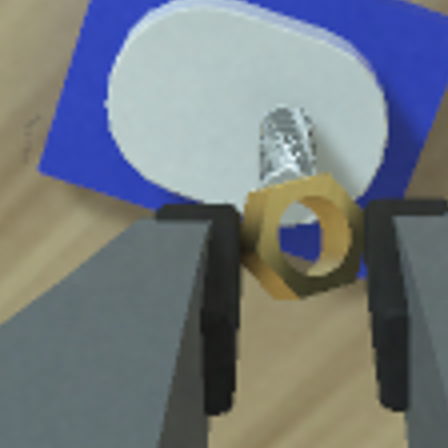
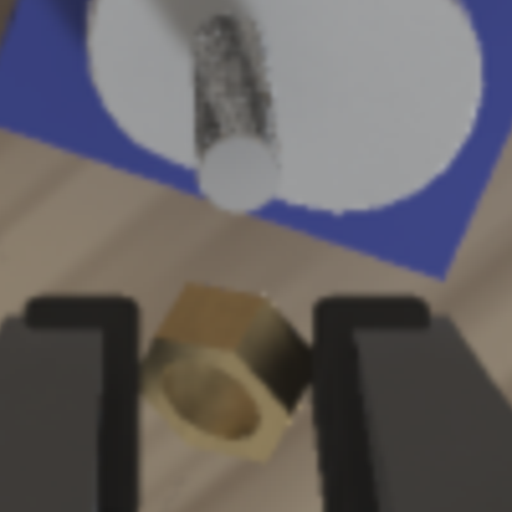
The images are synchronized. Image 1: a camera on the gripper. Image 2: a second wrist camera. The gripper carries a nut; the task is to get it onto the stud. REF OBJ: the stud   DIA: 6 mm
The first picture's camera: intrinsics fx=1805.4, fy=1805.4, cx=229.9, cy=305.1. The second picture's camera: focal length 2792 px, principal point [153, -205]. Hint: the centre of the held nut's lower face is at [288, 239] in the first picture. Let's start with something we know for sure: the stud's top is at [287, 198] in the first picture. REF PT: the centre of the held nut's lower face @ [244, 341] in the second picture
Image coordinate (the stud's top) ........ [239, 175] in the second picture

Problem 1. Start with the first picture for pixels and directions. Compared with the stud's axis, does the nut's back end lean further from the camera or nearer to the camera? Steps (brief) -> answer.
Leading end at [288, 239]
10 mm back along its center line: [341, 232]
If it were straight, that would be at [288, 280]
The difference has a component of 41.0 px nearer to the camera
At about 11.52 px/mm, that's 41.0 / 11.52 = 3.6 mm
Its back end leans asin(3.6 / 10) = 21° that way, so its leading end points further from the camera
=> Nearer
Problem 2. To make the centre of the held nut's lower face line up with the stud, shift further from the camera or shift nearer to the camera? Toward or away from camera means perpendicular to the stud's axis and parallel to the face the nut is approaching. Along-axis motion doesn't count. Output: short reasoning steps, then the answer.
The first picture: leading end at [288, 239], stud at [287, 198]
The second picture: leading end at [244, 341], stud at [239, 175]
Let g be the gap along the axis, d the offset away from the first picture's camera, and s the offset to the right in the first picture
s ≈ 0.1 mm
In the first picture it looks 3.5 mm out along the axis: 0.31 g + 0.95 d = 3.5
In the second picture it looks 10.3 mm out along the axis: 0.42 g - 0.9 d - 0.09 s = 10.3
Solving: g = 19.1 mm, d = -2.5 mm
=> Further
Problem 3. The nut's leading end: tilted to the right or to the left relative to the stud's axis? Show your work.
Leading end at [288, 239]
10 mm back along its center line: [341, 232]
If it were straight, that would be at [288, 280]
The difference has a component of 53.0 px to the right
At about 12.28 px/mm, that's 53.0 / 12.28 = 4.3 mm
Its back end leans asin(4.3 / 10) = 25° that way, so its leading end points to the left
=> Left
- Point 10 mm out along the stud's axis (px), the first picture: [287, 232]
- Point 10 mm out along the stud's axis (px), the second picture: [243, 239]
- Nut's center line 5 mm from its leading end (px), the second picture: [211, 399]
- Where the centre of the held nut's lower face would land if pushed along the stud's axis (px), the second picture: [236, 210]
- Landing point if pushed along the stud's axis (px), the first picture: [288, 172]
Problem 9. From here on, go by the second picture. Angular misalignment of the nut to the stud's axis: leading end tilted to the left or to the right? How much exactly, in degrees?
28° right
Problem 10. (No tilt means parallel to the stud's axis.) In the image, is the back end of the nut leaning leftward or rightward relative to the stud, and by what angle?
Leftward, 28°
